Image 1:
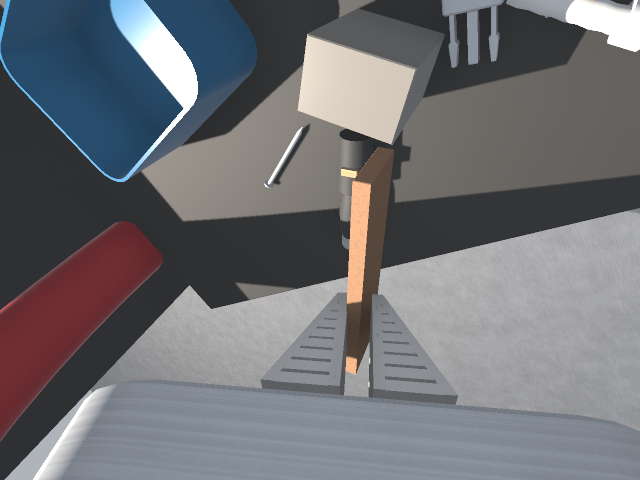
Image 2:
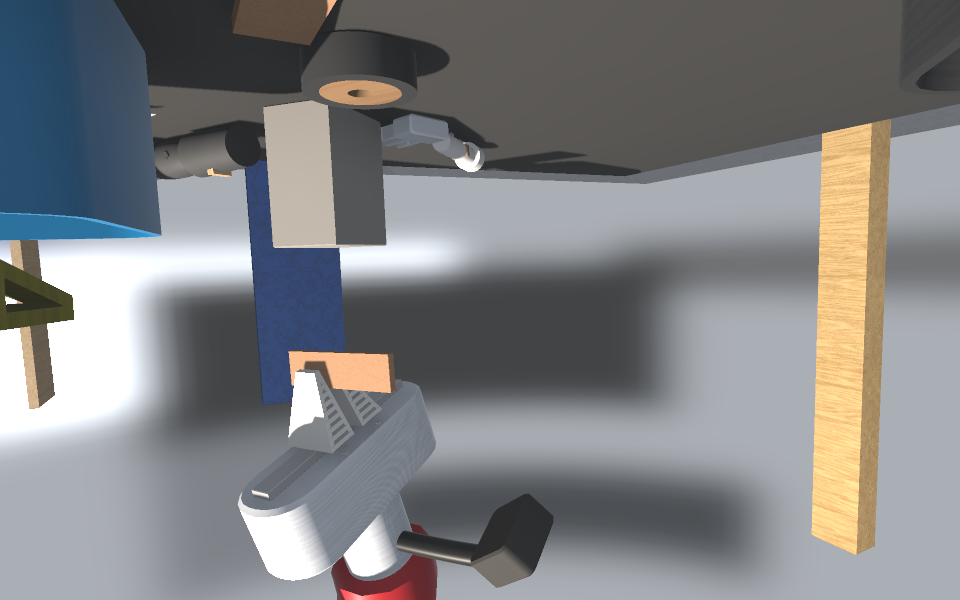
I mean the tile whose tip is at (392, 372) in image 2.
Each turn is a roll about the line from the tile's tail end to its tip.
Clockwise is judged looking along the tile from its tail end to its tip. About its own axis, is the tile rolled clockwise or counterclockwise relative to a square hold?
Counterclockwise
